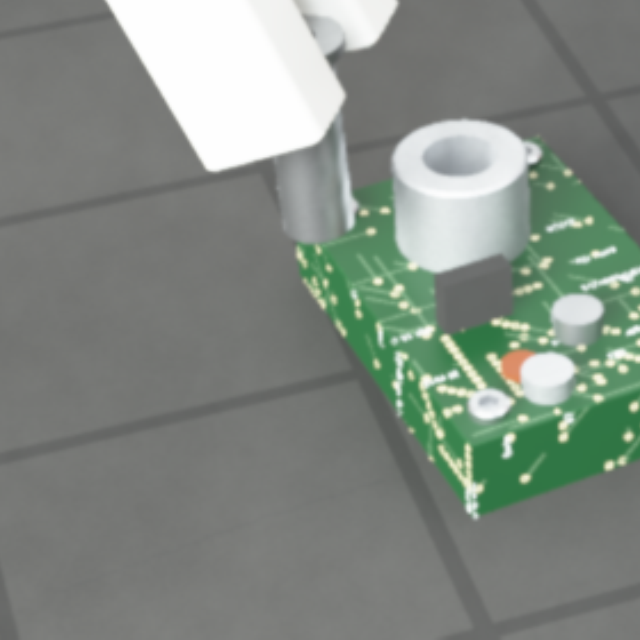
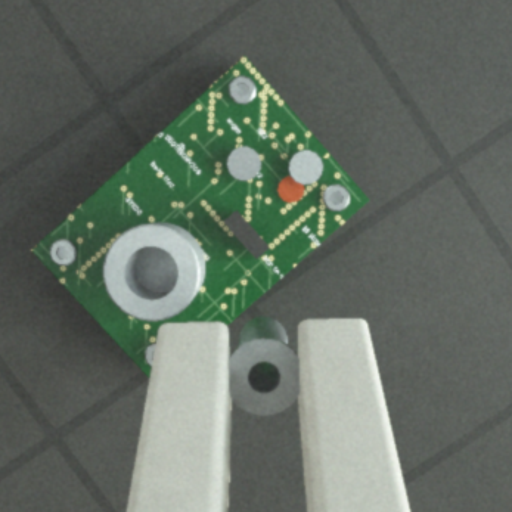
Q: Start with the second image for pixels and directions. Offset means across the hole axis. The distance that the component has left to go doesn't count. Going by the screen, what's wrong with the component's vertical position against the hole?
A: It's low

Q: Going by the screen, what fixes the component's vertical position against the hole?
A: Bring it higher

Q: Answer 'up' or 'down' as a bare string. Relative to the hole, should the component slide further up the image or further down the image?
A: up

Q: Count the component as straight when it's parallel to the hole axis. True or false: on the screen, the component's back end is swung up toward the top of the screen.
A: False

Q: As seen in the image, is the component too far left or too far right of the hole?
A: Too far right

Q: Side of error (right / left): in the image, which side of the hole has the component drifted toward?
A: Right

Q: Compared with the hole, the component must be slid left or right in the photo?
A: Left
